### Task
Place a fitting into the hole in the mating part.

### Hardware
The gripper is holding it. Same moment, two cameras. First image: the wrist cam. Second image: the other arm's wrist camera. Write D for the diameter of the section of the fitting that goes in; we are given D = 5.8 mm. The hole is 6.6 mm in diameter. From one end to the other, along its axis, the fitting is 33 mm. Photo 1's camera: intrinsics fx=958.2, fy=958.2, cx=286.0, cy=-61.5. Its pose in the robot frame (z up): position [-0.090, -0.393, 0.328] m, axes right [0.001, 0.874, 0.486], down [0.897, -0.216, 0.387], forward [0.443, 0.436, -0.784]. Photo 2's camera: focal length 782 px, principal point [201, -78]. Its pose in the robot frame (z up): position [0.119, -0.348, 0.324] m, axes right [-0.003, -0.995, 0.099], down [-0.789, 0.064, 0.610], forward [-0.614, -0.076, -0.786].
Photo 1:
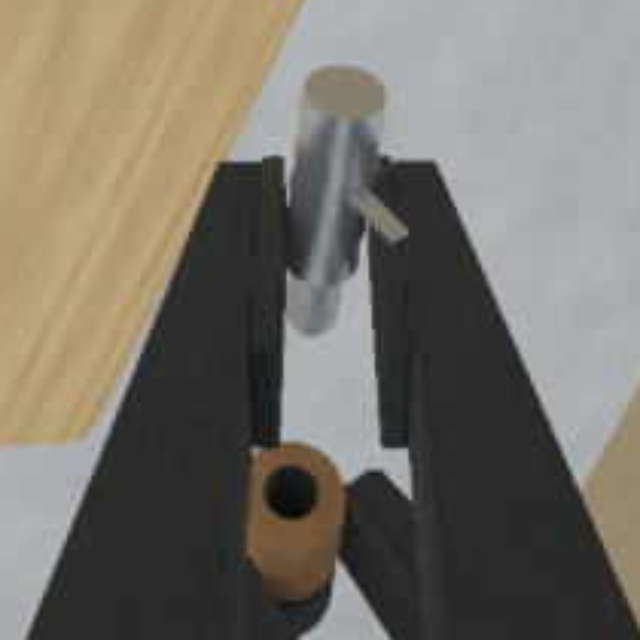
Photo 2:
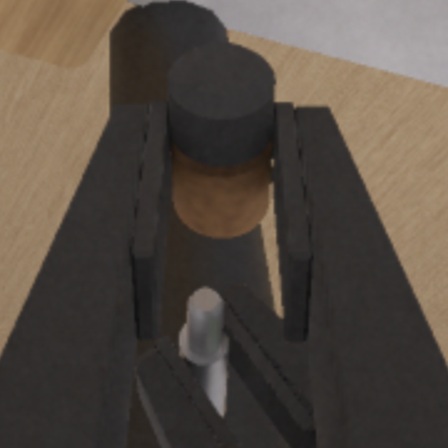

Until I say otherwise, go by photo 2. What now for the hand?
Move the fitting 0.25 cm to the right and 0.25 cm toward the viewer. Then guide it straight in.
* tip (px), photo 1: [309, 321]
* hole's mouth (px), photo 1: [291, 491]
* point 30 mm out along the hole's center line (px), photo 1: [305, 335]
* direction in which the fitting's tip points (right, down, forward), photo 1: [-0.09, 0.85, 0.52]
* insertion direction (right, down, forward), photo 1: [-0.05, 0.85, 0.52]
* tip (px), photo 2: [205, 299]
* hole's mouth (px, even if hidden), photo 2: [221, 197]
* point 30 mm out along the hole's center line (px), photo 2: [221, 323]
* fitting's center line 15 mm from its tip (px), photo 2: [203, 353]
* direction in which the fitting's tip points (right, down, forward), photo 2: [0.02, -0.86, -0.51]
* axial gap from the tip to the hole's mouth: 2.76 cm
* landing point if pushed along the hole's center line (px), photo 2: [203, 183]
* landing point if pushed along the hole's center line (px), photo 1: [296, 463]
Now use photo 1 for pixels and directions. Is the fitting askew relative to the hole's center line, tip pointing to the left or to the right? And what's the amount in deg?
2° left
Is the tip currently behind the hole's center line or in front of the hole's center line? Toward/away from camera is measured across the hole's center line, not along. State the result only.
behind
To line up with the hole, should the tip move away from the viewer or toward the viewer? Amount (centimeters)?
0.35 cm toward
